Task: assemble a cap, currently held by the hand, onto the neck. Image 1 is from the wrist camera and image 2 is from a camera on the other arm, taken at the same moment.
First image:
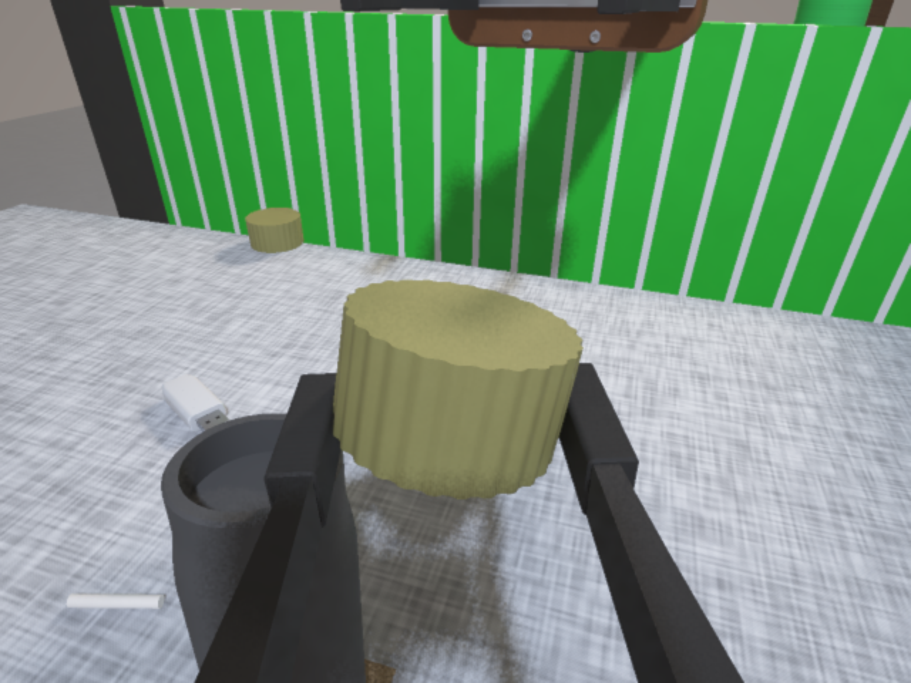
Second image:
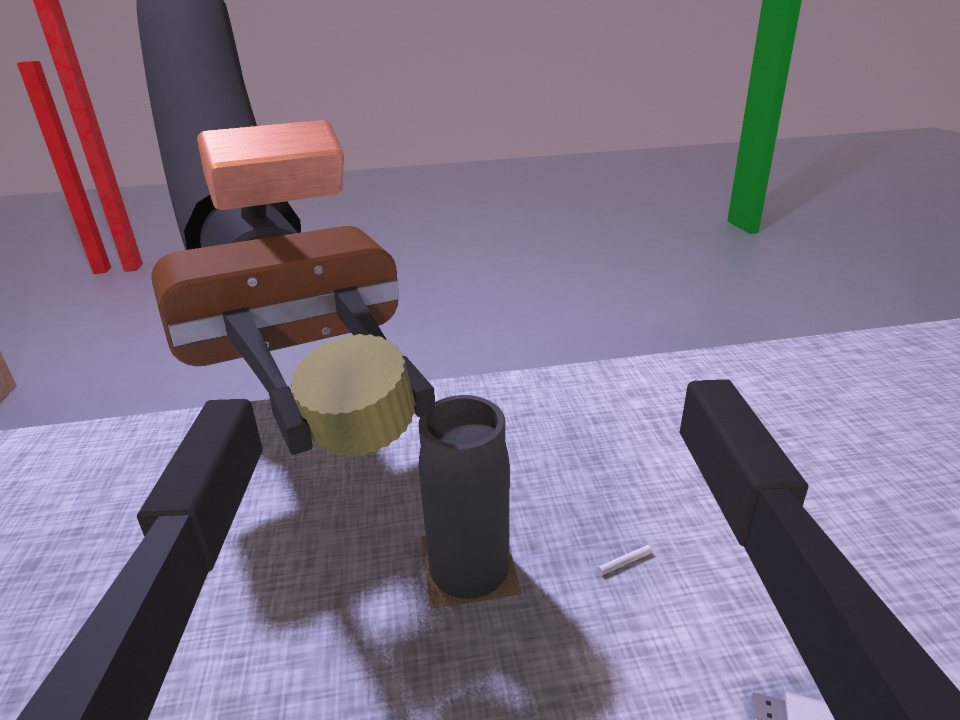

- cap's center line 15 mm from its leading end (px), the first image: (456, 360)
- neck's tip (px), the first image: (255, 460)
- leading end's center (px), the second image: (362, 413)

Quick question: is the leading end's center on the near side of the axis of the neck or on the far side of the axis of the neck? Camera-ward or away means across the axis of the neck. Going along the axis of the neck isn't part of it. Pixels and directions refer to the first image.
near side
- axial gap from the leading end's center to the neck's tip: 15.1 mm
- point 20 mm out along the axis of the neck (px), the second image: (460, 383)
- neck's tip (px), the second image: (461, 420)
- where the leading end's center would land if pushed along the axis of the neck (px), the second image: (366, 441)
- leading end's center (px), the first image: (443, 428)
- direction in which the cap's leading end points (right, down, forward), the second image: [0.10, 0.73, 0.67]

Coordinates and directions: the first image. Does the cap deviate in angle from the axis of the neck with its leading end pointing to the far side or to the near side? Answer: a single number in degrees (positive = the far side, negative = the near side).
-4
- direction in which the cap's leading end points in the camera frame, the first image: [-0.17, 0.91, 0.37]

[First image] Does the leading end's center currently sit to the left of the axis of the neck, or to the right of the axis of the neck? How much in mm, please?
39.0 mm right

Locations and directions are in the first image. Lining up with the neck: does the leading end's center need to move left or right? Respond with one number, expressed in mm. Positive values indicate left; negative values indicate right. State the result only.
39.0
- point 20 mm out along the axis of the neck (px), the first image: (243, 383)
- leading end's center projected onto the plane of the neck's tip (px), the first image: (441, 486)

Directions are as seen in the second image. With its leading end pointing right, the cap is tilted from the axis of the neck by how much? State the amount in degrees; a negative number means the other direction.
6

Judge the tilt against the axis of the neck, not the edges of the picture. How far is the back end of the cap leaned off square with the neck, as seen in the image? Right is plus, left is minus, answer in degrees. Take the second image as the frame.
-6°

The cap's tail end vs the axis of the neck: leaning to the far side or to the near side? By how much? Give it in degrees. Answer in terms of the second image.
8° to the near side
